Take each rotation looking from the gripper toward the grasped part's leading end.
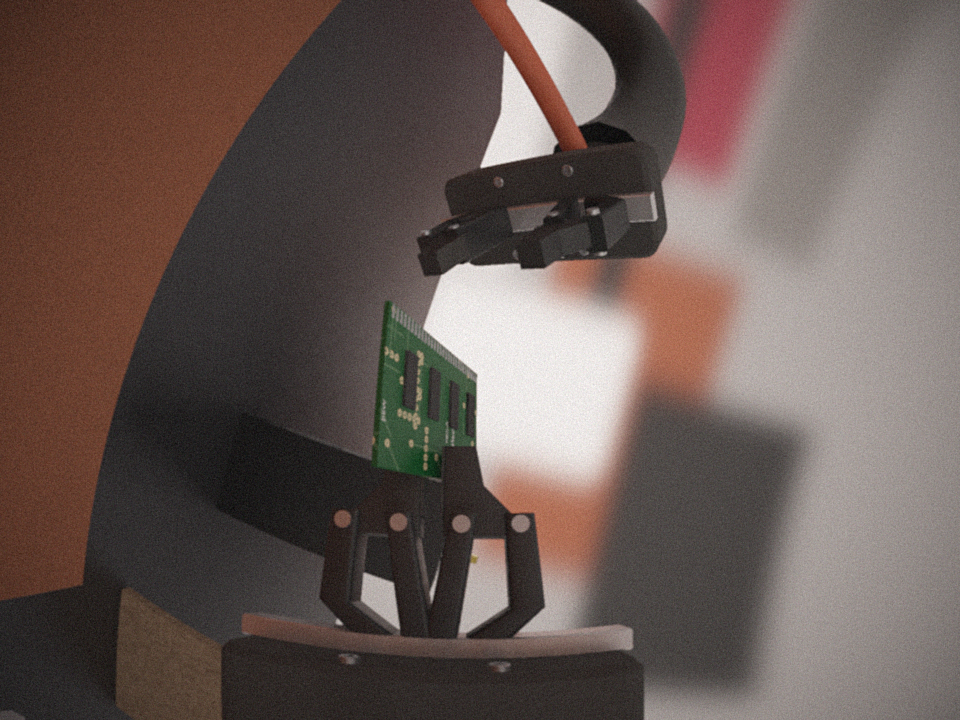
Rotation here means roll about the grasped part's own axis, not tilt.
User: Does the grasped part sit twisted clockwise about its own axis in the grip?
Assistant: No

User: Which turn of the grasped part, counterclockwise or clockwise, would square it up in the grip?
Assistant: Clockwise
